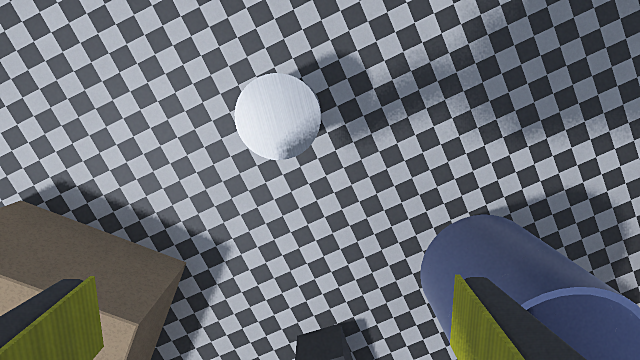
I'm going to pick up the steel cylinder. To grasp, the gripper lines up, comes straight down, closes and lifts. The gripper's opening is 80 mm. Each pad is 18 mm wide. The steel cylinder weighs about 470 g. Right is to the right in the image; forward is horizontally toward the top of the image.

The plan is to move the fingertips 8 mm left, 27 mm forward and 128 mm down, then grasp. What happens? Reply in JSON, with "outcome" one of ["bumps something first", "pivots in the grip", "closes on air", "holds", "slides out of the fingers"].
{"outcome": "holds"}
